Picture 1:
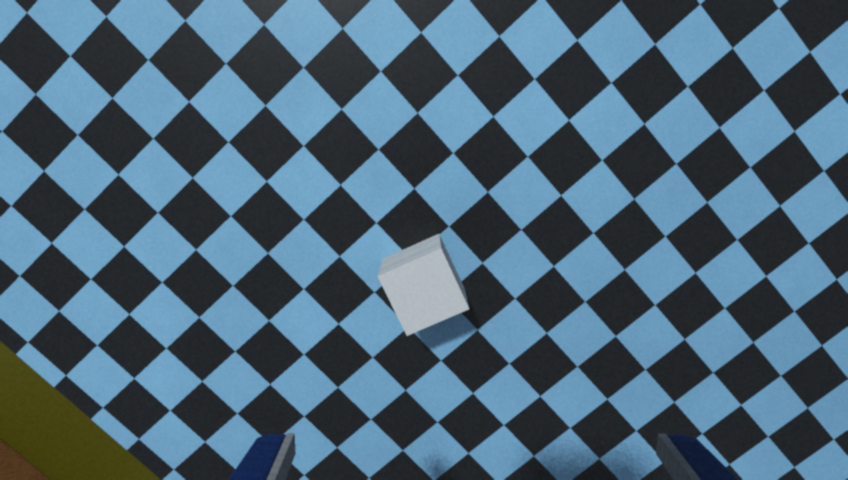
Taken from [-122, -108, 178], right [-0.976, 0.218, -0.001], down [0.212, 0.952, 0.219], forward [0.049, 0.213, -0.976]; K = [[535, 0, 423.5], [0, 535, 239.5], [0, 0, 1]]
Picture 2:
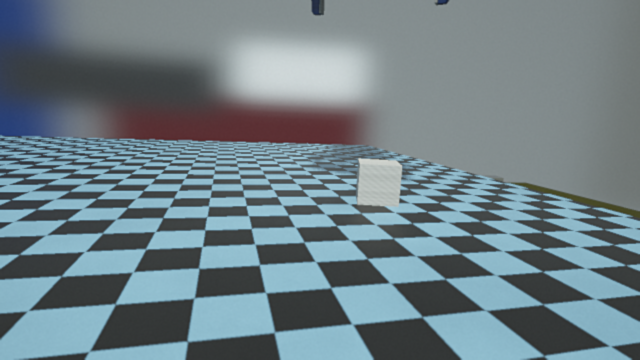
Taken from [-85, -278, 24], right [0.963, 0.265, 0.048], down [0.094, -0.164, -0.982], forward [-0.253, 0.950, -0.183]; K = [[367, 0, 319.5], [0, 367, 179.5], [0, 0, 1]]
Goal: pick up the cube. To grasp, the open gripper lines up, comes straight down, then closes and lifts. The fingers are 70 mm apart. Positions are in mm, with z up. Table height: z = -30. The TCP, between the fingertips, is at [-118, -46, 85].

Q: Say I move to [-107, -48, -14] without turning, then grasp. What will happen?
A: It's held firmly, and lifts cleanly.

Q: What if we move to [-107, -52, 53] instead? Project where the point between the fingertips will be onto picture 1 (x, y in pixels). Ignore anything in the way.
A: [415, 355]

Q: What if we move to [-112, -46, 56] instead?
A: [438, 379]

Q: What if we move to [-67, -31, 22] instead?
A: [309, 399]
